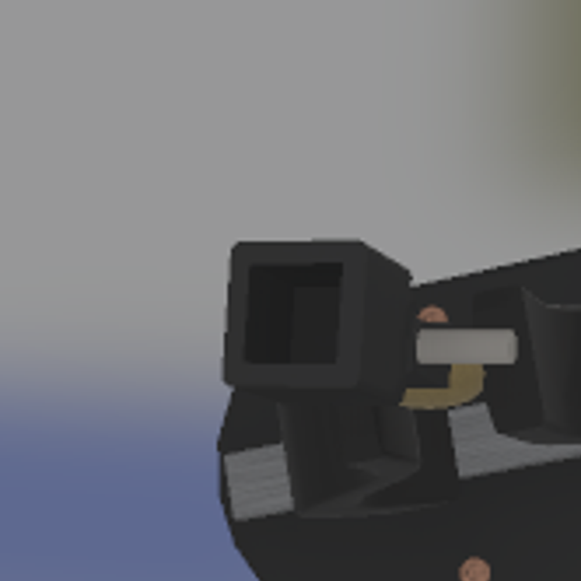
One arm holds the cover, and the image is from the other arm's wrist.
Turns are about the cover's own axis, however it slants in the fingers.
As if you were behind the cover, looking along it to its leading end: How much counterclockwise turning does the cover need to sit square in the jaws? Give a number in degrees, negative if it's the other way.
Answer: -13
